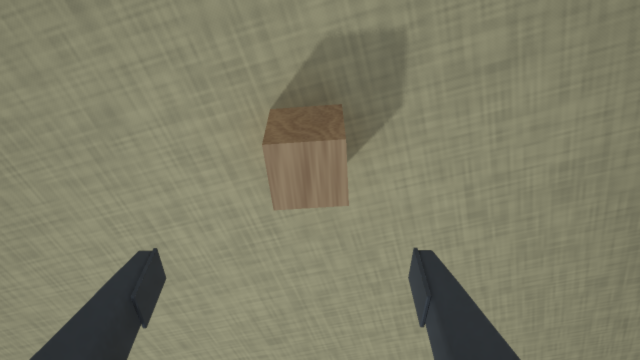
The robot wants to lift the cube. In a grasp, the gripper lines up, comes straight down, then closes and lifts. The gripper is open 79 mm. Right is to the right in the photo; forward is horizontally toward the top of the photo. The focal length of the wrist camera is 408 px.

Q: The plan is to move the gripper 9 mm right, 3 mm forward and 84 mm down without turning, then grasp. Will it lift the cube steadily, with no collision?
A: Yes.

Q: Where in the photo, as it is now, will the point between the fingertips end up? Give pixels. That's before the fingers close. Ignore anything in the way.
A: (314, 130)
